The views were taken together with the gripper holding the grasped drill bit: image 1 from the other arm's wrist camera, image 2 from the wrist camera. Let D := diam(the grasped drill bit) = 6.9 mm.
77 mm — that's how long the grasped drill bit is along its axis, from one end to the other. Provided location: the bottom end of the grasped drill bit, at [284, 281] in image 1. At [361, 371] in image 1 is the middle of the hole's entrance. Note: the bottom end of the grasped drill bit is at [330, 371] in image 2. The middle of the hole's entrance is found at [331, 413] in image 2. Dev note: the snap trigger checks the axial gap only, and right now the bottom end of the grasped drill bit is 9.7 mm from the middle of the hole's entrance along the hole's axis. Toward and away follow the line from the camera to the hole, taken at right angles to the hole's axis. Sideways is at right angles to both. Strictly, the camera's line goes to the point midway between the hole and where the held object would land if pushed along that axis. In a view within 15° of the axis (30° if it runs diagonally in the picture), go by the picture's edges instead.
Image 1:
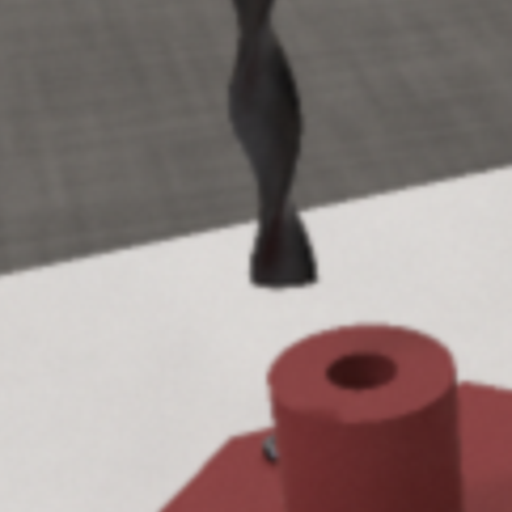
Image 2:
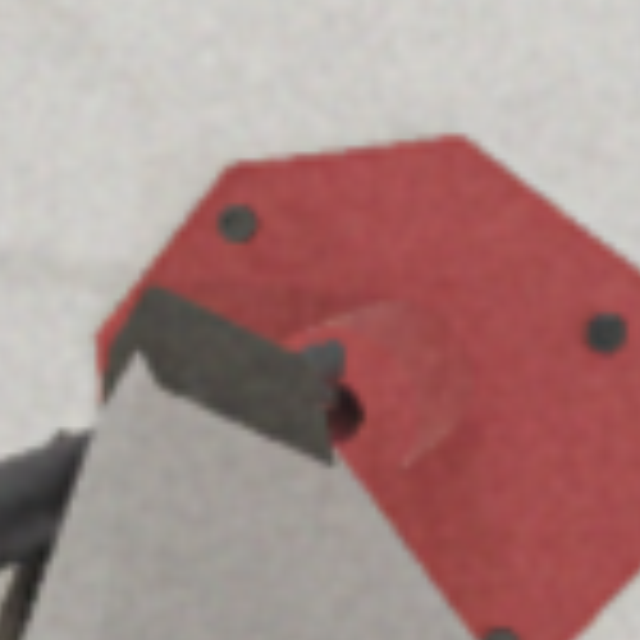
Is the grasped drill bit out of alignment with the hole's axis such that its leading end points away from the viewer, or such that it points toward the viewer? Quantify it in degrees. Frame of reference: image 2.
0°
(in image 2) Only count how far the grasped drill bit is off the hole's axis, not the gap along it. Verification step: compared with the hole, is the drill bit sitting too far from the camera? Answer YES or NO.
NO
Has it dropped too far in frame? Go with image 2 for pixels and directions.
No
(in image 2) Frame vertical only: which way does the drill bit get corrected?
Toward the bottom
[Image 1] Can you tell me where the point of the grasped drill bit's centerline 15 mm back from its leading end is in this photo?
[267, 139]
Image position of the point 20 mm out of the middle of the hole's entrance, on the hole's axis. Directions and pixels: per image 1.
[345, 190]
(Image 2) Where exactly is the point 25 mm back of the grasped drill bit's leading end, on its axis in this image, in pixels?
[233, 416]
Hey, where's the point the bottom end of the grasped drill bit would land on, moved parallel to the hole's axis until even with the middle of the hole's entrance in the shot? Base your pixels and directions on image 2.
[360, 357]
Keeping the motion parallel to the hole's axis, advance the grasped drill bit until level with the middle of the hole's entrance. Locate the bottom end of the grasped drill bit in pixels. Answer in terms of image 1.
[294, 366]
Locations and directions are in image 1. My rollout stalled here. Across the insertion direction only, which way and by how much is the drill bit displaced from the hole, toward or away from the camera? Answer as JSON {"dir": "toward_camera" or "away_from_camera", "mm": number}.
{"dir": "away_from_camera", "mm": 2}
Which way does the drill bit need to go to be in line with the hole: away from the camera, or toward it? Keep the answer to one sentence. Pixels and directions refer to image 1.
It needs to go toward the camera.
